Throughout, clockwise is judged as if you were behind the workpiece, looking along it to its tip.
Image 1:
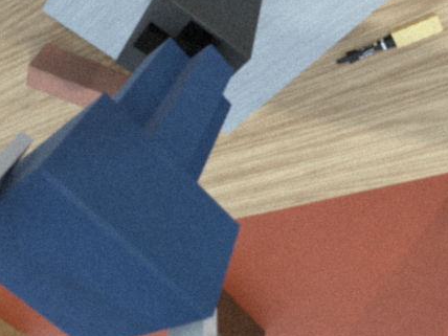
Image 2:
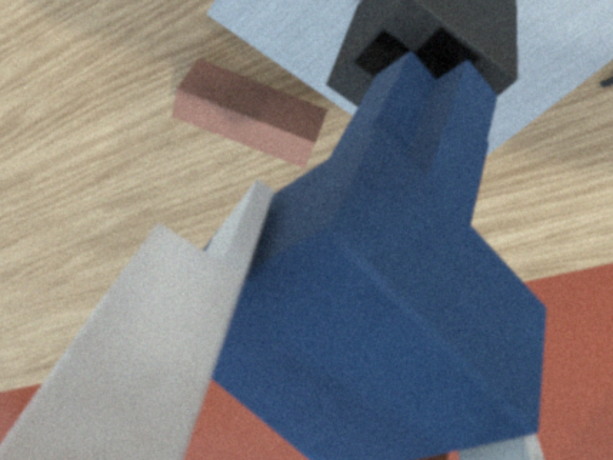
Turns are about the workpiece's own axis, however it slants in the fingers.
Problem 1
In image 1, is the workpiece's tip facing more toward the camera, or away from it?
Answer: Away

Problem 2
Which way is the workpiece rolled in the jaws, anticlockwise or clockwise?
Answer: Clockwise

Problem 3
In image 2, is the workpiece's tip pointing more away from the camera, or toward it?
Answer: Away
